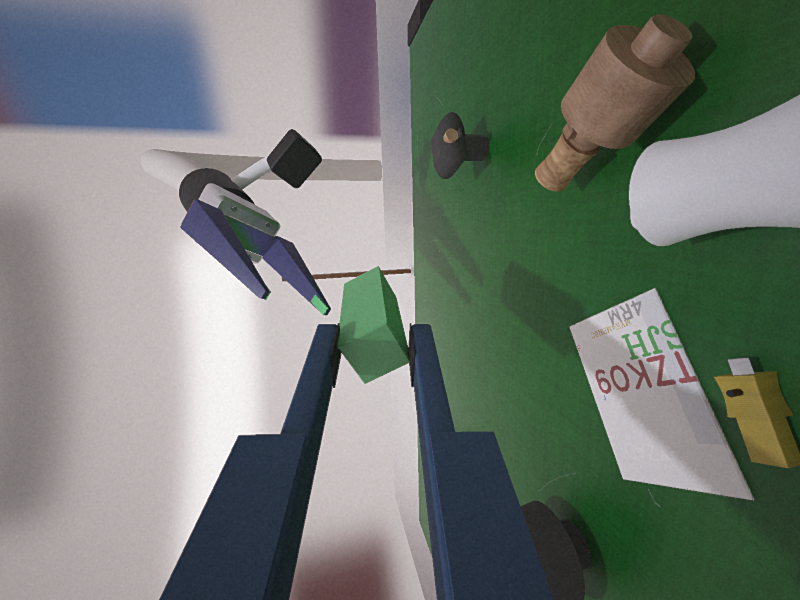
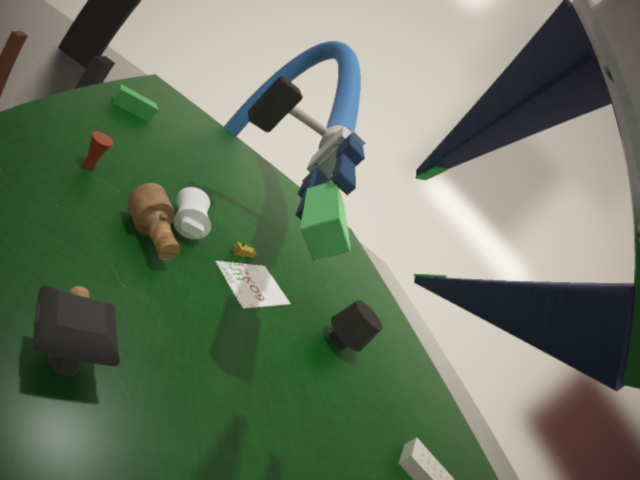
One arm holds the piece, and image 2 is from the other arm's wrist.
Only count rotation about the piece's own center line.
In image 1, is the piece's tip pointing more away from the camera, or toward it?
Away
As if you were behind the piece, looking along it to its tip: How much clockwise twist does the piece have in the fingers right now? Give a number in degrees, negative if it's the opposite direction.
-28
